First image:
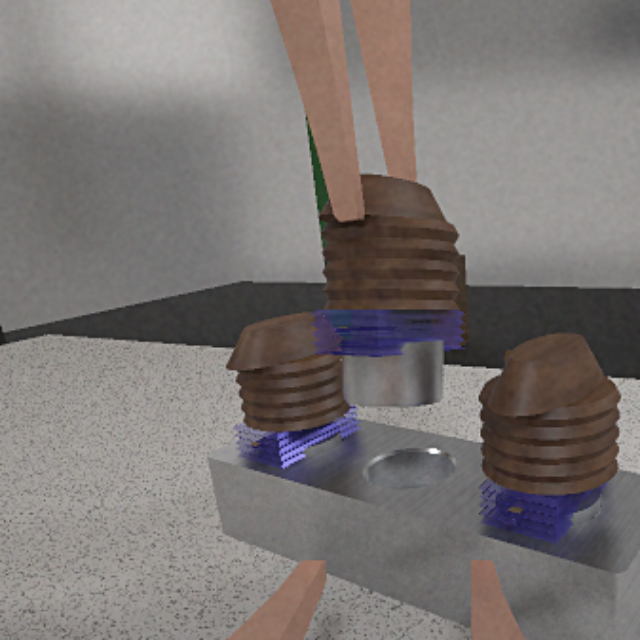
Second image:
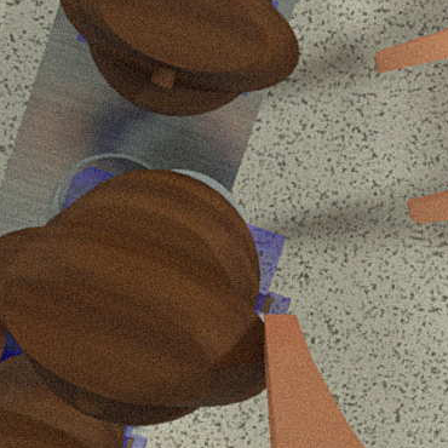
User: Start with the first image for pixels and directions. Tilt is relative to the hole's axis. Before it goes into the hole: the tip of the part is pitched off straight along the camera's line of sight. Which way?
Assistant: Toward the lens
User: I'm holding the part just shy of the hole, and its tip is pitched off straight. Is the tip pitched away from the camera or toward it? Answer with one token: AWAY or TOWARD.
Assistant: TOWARD
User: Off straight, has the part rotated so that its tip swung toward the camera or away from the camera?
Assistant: Toward the camera
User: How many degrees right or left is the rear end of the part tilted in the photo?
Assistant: 4° right.
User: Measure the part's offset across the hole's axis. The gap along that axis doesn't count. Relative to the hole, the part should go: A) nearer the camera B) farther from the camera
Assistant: B
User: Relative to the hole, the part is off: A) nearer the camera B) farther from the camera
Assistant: A
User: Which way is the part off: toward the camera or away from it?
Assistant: Toward the camera, 15.6 mm.
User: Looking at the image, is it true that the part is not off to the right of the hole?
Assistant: Yes
